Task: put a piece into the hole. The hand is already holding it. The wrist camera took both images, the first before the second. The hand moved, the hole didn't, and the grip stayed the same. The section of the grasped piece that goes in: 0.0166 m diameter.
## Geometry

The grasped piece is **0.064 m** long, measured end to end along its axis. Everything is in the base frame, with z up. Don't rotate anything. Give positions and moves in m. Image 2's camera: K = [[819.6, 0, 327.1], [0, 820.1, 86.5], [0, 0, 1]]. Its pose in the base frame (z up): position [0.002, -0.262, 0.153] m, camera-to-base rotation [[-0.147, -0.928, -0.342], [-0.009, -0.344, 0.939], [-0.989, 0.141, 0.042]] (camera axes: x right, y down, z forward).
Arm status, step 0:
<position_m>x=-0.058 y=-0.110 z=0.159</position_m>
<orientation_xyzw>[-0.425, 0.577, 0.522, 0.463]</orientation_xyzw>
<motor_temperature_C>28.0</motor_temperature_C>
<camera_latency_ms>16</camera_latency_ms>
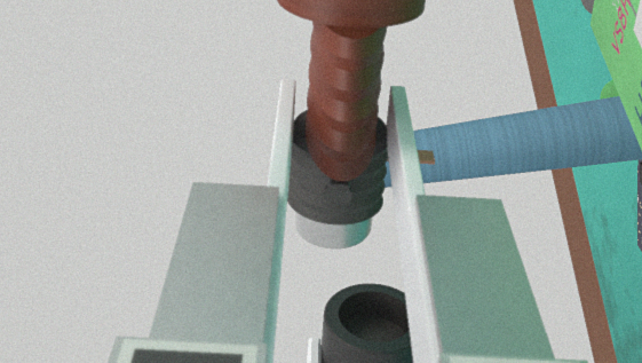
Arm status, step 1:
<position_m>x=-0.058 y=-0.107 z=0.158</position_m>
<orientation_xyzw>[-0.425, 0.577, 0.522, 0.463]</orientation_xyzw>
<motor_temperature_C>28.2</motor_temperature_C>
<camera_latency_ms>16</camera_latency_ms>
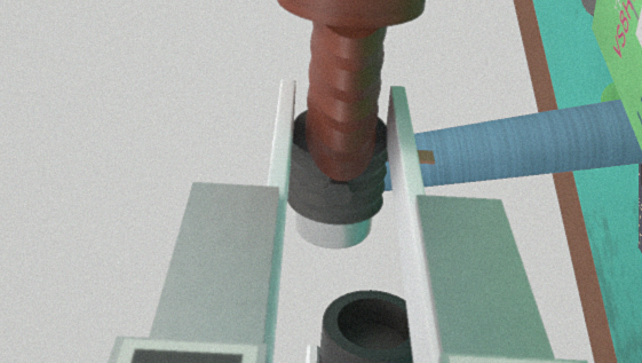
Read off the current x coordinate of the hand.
-0.058

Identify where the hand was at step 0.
x=-0.058 y=-0.110 z=0.159

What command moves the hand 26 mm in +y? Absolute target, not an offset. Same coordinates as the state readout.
x=-0.058 y=-0.081 z=0.158
